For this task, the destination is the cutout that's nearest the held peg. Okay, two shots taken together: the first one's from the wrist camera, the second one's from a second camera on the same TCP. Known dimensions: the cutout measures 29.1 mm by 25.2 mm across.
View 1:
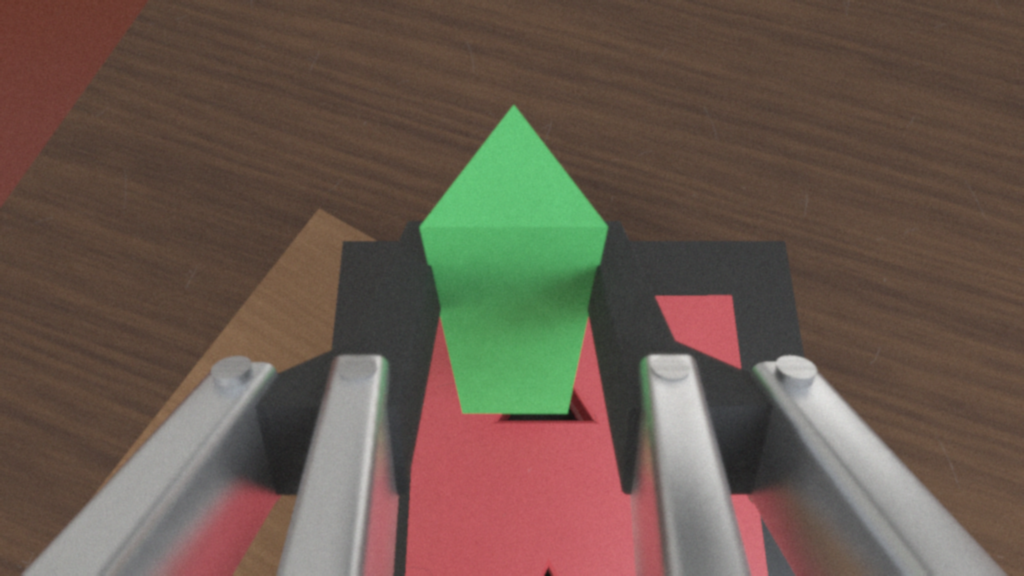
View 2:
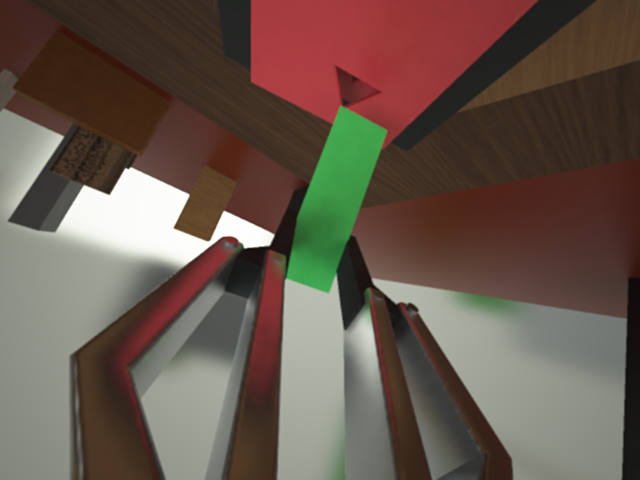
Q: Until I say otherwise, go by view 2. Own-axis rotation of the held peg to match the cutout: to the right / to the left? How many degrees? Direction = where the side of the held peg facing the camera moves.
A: 0°

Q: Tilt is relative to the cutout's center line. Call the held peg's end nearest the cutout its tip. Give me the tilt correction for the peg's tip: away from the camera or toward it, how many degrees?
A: Away from the camera, 7°

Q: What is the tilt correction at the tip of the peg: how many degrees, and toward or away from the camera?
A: 7° away from the camera

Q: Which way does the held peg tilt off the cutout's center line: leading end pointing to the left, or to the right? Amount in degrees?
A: right, 1°

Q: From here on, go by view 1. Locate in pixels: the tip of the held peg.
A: (514, 384)

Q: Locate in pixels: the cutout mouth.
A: (545, 392)

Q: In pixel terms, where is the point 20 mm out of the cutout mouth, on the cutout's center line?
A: (548, 377)

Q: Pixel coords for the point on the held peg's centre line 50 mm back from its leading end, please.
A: (514, 303)

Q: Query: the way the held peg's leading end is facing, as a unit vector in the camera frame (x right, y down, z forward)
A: [0.00, 0.49, 0.87]

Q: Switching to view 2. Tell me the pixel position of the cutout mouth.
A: (352, 91)

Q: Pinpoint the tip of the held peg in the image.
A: (358, 125)

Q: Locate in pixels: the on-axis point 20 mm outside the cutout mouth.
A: (342, 119)

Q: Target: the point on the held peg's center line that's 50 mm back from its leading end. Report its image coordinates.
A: (327, 208)

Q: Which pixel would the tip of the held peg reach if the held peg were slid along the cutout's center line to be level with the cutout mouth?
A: (368, 97)

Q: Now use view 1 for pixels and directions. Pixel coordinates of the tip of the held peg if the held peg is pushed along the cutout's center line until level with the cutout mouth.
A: (514, 399)

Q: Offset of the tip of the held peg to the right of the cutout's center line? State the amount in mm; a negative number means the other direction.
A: -9.4

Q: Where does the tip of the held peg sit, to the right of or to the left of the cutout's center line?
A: left
